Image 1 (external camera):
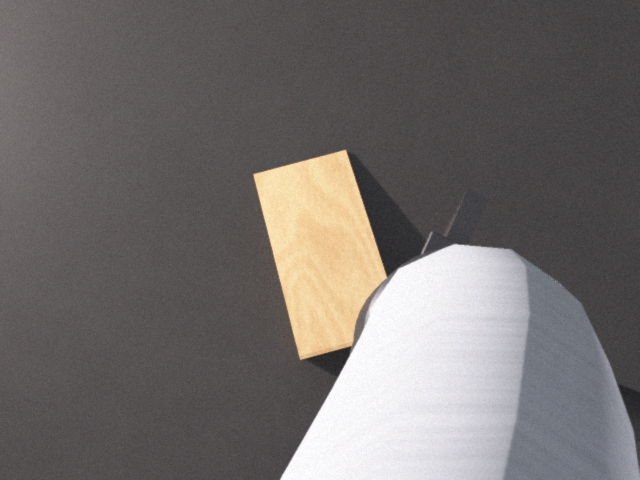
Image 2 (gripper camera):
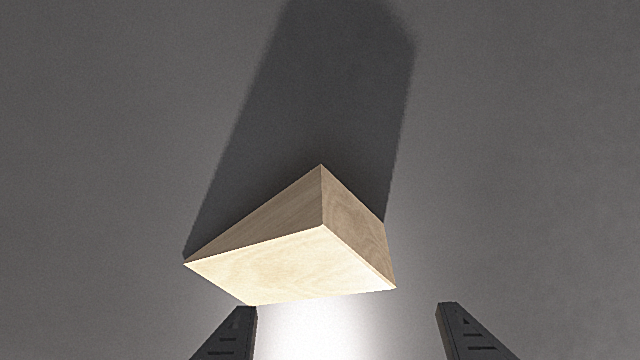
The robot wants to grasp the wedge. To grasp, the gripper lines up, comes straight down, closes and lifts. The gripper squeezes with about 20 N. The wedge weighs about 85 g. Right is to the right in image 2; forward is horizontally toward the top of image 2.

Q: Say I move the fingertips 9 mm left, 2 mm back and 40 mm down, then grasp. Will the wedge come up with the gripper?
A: No

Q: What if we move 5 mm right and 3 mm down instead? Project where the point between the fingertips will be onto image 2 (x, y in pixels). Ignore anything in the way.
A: (359, 301)

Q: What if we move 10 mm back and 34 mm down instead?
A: (340, 255)

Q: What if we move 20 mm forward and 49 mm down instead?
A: (340, 179)

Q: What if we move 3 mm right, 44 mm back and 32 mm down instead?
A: (344, 307)

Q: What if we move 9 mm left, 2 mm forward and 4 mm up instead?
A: (320, 316)

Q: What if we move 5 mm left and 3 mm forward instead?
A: (332, 305)

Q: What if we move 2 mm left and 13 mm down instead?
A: (339, 281)
